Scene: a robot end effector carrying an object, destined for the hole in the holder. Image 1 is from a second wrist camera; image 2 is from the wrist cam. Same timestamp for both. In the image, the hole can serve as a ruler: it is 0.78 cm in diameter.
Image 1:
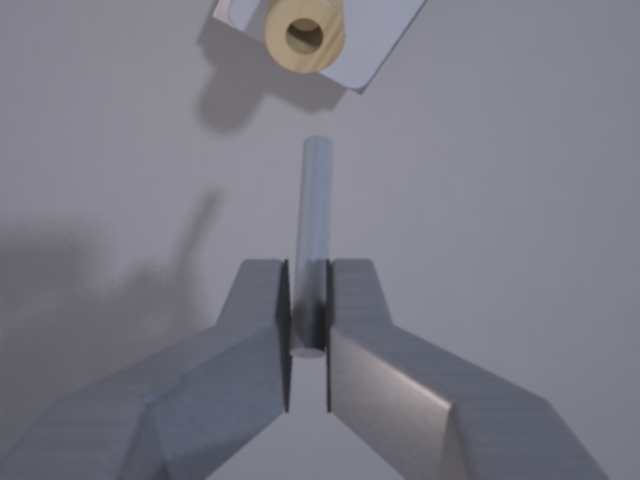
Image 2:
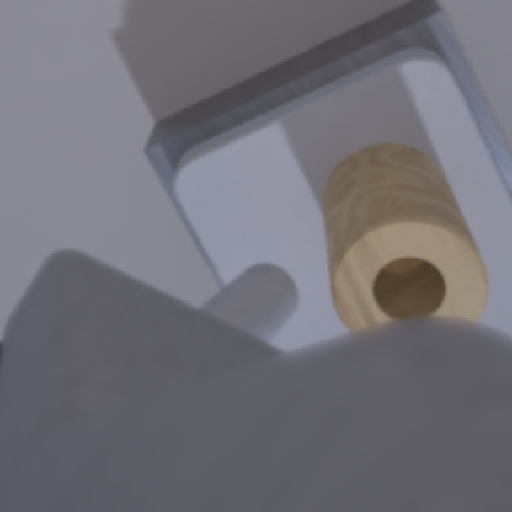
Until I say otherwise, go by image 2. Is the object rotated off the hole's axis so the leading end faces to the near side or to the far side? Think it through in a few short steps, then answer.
Leading end at (266, 295)
10 mm back along its center line: (235, 325)
If it were straight, that would be at (264, 351)
The difference has a component of 24.7 px to the near side
At about 10.55 px/mm, that's 24.7 / 10.55 = 2.3 mm
Its back end leans asin(2.3 / 10) = 13° that way, so its leading end points to the far side
Answer: Far side

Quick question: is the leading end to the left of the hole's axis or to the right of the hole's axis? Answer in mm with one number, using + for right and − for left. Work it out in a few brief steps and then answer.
Leading end at (266, 295), hole at (409, 289)
Gap along the axis ≈ 14.6 mm
Pushed straight in, it lands at (269, 230)
Its miss has a component of 132.0 px left
Scale that way ≈ 9.37 px/mm
Offset = 132.0 / 9.37 = 14.1 mm
Answer: -14.1

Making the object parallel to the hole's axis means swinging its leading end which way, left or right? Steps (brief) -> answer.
Leading end at (266, 295)
10 mm back along its center line: (235, 325)
If it were straight, that would be at (264, 351)
The difference has a component of 25.6 px left
At about 11.81 px/mm, that's 25.6 / 11.81 = 2.2 mm
Its back end leans asin(2.2 / 10) = 13° that way, so its leading end points right
Answer: Left

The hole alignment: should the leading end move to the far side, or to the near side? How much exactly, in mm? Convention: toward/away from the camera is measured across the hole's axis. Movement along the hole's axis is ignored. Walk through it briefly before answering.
Image 2: leading end at (266, 295), hole at (409, 289)
Image 1: leading end at (318, 144), hole at (304, 36)
Let g be the gap along the axis, d the offset away from image 2's camera, and s the offset to the right in image 2
s ≈ -14.1 mm
In image 2 it looks -2.1 mm out along the axis: 0.47 g + 0.87 d + 0.12 s = -2.1
In image 1 it looks 20.4 mm out along the axis: 0.41 g - 0.66 d - 0.63 s = 20.4
Solving: g = 14.6 mm, d = -8.4 mm
Answer: Far side, 8.4 mm
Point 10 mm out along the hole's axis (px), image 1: (302, 59)
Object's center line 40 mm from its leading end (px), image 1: (308, 332)
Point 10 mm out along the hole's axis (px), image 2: (421, 337)
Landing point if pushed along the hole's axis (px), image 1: (319, 106)
